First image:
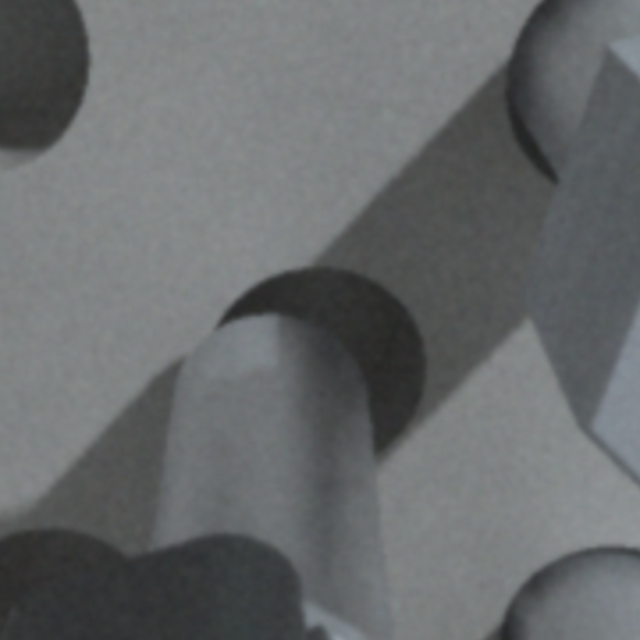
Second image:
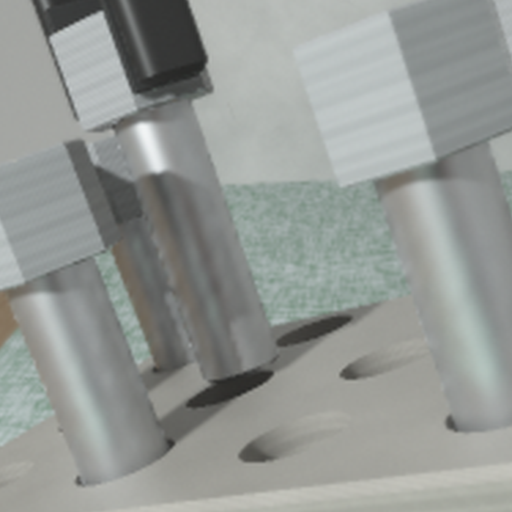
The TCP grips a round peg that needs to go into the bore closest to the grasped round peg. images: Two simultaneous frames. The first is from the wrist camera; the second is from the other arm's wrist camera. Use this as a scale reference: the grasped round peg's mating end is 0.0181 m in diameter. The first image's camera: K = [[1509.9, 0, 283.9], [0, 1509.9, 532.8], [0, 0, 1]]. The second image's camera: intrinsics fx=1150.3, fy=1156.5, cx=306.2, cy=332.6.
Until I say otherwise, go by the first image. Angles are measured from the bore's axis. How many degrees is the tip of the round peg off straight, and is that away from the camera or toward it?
1.7°, toward the camera
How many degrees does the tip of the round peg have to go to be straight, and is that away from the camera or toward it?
1.7°, away from the camera
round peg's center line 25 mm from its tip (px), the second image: x=206, y=266
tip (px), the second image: x=243, y=371
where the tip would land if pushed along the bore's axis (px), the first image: x=270, y=390
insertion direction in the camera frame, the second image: [0.33, 0.92, 0.19]
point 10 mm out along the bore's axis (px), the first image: x=320, y=417
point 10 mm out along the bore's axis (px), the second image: x=214, y=347
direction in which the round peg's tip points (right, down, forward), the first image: [0.00, -0.51, 0.86]
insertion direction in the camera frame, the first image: [-0.02, -0.49, 0.87]
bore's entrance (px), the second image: x=230, y=388
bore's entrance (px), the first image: x=316, y=373
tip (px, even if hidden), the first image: x=270, y=398
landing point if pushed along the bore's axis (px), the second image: x=246, y=380
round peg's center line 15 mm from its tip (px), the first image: x=269, y=475
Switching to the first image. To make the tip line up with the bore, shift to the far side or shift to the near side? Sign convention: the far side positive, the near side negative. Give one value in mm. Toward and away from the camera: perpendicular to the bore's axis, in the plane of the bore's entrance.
-1.5
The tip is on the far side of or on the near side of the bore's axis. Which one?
far side
